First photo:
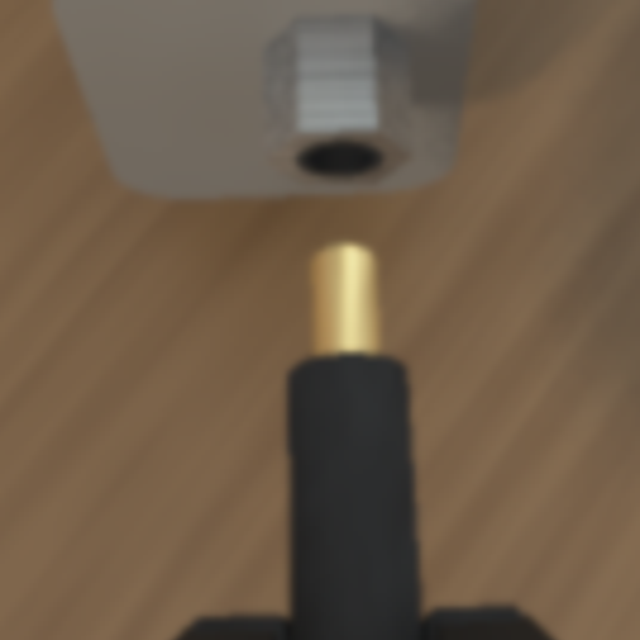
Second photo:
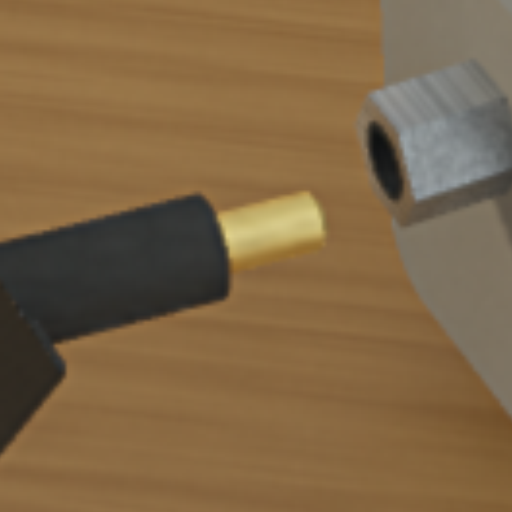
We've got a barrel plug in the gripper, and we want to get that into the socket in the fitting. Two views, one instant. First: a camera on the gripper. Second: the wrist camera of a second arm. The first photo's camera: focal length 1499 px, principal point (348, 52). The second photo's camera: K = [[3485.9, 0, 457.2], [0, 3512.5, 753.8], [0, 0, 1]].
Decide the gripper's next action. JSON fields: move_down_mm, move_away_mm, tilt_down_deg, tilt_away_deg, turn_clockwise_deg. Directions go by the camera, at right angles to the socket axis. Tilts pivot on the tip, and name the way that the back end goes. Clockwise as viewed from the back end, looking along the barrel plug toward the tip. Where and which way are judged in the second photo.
{"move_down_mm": -3.0, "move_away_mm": -2.5, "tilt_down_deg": 4, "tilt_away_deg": 3, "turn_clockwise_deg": 0}
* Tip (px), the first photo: (343, 252)
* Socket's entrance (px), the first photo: (339, 159)
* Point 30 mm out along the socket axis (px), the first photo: (351, 520)
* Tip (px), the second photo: (318, 219)
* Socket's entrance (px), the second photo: (384, 161)
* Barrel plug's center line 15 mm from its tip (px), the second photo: (168, 257)
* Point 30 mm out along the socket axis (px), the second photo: (82, 262)
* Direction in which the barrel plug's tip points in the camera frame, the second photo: [0.89, -0.28, 0.36]
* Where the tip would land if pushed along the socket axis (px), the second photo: (386, 196)
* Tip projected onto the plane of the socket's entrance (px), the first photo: (340, 178)
